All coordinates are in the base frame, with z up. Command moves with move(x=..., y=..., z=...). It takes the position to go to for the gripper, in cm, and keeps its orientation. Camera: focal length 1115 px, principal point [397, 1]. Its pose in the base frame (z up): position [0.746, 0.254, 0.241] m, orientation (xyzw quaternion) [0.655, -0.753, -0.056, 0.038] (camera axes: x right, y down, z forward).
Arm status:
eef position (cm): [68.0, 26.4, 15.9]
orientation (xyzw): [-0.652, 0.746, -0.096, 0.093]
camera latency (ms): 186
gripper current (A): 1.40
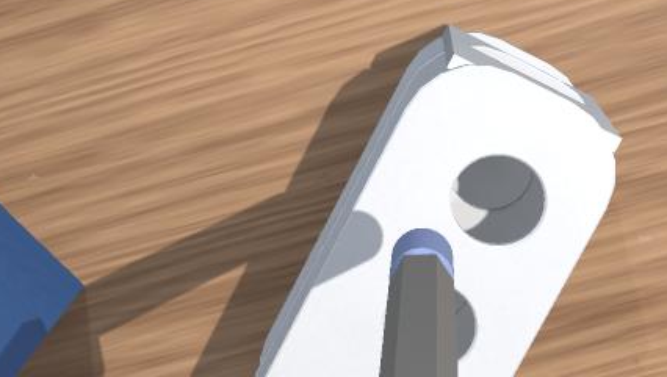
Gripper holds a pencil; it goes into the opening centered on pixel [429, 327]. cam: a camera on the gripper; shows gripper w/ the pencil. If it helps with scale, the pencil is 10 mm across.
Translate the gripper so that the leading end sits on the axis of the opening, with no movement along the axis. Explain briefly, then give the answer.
Now at [68.0, 26.4, 15.9]
Move by [-2.4, 0.2, 0.0]
x: 68.0 - 2.4 = 65.6
y: 26.4 + 0.2 = 26.6
z: 15.9 + 0.0 = 15.9
Final answer: move(x=65.6, y=26.6, z=15.9)
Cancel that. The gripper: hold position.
move(x=68.0, y=26.4, z=15.9)
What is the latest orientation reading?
[-0.652, 0.746, -0.096, 0.093]
